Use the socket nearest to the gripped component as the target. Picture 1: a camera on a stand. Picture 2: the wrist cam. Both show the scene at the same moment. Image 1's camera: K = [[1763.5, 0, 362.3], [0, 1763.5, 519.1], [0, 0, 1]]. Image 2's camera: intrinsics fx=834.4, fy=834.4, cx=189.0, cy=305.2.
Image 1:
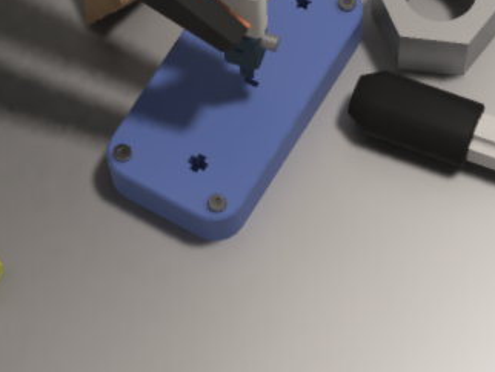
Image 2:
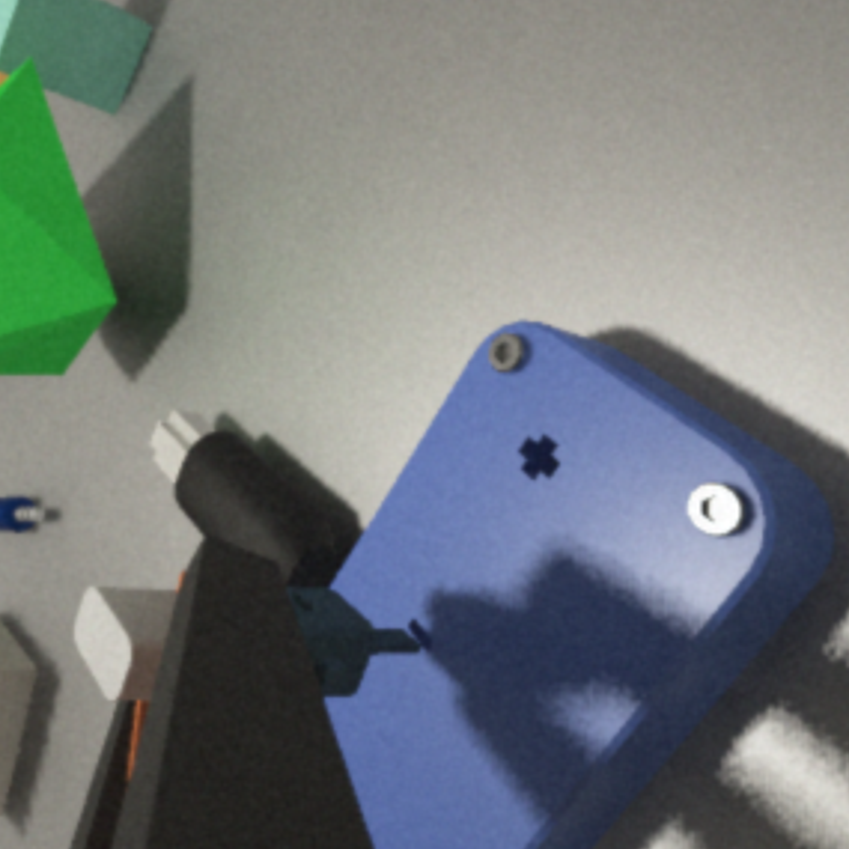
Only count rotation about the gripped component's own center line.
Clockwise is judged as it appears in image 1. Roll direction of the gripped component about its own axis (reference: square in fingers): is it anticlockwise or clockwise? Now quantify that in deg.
13 degrees anticlockwise

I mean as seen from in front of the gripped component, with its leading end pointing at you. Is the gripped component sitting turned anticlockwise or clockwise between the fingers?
clockwise

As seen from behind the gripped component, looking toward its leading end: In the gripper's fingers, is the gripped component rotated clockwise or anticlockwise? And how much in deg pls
13 degrees anticlockwise

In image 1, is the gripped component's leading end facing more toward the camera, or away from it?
away
